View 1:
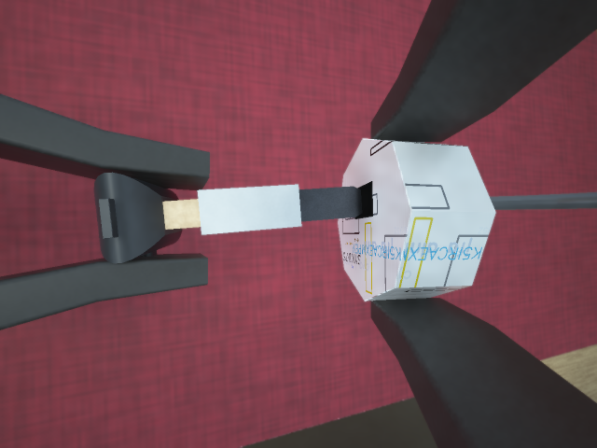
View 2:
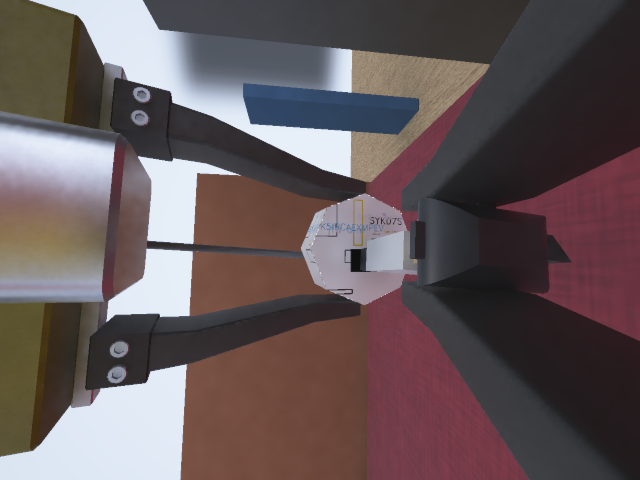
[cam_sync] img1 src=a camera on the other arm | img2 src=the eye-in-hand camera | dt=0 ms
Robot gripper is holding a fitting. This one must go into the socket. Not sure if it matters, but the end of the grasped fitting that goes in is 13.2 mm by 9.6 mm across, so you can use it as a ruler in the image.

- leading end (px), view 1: (355, 202)
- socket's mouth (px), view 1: (363, 201)
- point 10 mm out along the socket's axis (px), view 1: (333, 200)
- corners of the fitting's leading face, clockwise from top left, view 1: (349, 192), (360, 189), (362, 213), (350, 213)
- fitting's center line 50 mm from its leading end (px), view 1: (200, 213)
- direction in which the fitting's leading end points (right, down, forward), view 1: [0.98, -0.08, 0.17]
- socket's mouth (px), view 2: (364, 260)
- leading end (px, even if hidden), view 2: (370, 260)
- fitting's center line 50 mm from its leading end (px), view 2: (441, 252)
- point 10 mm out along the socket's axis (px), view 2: (374, 261)
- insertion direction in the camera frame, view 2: [-0.26, 0.03, 0.97]
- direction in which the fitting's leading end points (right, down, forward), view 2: [-0.25, 0.12, 0.96]
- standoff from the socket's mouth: 1.7 mm
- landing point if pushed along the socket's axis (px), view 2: (369, 260)
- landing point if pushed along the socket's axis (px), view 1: (360, 202)
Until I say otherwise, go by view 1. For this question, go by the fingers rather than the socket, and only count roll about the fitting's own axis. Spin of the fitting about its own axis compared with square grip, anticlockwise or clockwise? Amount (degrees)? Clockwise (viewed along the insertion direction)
clockwise, 4.7°
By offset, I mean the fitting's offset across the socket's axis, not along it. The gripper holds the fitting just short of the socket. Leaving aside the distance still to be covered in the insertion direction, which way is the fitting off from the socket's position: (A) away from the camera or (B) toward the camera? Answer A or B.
A
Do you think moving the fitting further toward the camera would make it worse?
No
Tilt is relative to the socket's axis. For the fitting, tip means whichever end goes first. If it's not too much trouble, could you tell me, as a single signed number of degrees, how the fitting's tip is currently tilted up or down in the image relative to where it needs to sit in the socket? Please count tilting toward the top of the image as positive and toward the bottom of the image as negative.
+5.2°
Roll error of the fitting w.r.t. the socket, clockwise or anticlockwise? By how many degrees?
clockwise, 4.7°
